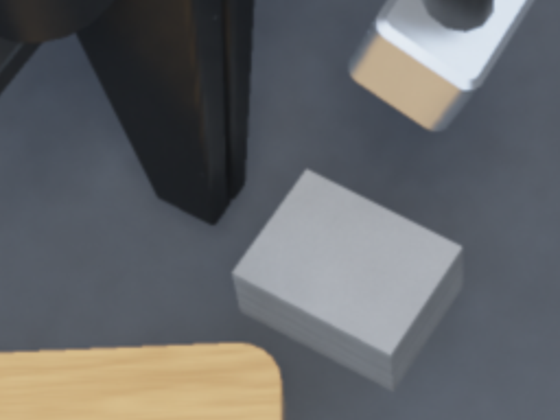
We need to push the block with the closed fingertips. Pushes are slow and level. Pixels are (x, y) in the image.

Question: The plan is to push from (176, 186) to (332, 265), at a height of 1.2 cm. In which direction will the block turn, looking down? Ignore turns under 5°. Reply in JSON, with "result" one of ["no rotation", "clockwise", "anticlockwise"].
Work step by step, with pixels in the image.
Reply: In the image, it goes mostly right.
The center of mass is at (349, 279). Projected to the push's height, it's at (349, 274).
The push's line passes through the center of mass.
Pushing right, through the center of mass, slides it with almost no turn.
Answer: {"result": "no rotation"}
